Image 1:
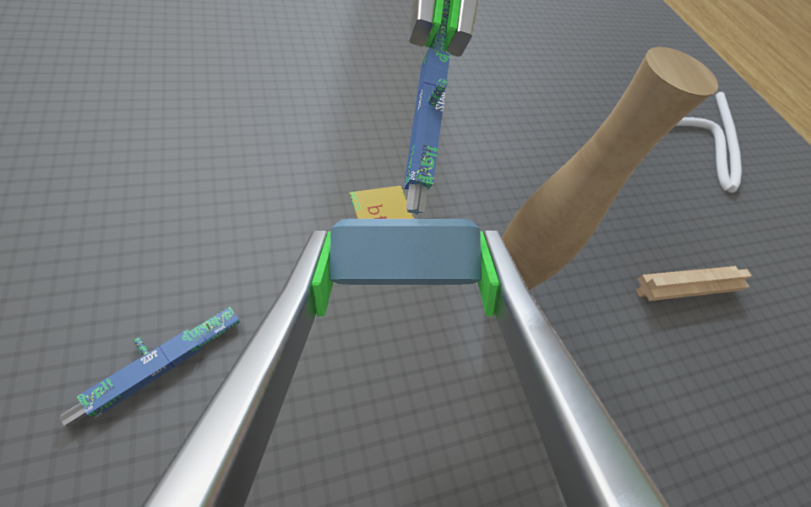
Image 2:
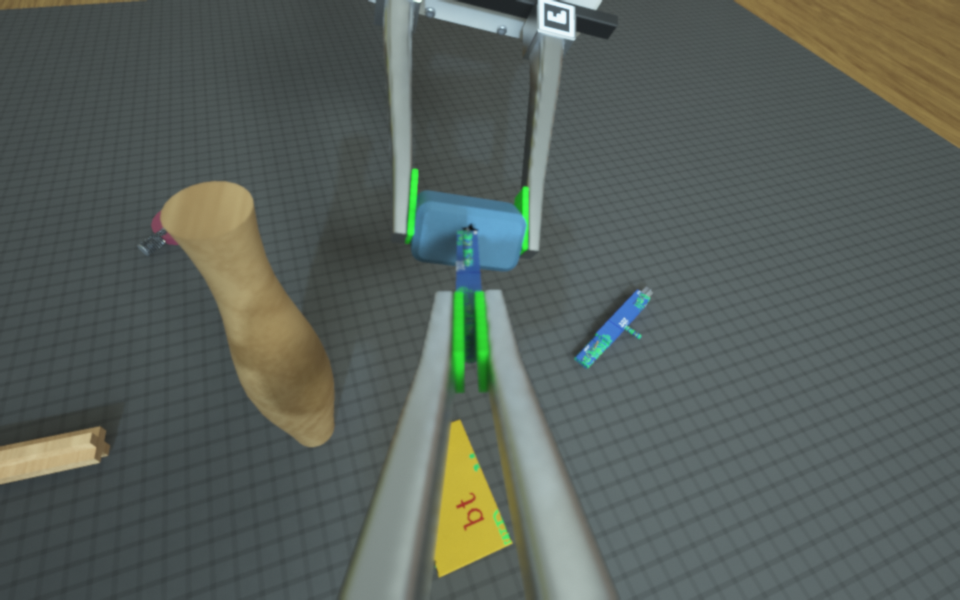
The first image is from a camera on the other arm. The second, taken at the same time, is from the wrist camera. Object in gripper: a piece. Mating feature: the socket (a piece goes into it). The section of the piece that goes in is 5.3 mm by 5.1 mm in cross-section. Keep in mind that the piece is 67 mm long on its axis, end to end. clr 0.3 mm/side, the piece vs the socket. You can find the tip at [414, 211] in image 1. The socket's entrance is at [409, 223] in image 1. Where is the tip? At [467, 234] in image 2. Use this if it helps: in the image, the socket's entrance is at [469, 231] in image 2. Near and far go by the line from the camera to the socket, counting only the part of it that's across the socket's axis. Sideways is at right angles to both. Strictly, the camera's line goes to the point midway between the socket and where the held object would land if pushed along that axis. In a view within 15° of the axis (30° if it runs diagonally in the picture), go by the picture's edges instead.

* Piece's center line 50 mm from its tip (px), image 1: [436, 54]
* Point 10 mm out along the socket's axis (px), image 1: [409, 188]
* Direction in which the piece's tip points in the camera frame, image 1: [-0.14, 0.97, -0.20]
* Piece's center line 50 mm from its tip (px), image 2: [469, 310]
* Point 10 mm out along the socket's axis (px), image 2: [474, 241]
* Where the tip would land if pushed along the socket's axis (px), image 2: [465, 230]
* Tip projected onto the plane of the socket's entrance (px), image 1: [414, 223]
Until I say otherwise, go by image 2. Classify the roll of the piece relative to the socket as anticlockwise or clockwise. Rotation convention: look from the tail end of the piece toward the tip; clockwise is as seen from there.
Anticlockwise
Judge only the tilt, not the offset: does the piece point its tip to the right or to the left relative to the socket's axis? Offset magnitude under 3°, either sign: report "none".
Right
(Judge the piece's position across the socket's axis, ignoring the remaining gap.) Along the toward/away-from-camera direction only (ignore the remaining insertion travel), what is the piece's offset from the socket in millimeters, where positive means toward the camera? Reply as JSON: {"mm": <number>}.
{"mm": 0.9}
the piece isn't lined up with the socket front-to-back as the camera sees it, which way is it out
forward, toward the camera
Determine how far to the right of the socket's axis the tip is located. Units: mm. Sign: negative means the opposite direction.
-1.2
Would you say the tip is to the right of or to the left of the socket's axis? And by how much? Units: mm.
Left, 1.2 mm
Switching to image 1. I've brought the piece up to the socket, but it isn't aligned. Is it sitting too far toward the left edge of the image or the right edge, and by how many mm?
The right edge, 1.4 mm
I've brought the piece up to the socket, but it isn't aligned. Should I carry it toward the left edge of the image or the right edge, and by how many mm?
The left edge, 1.4 mm
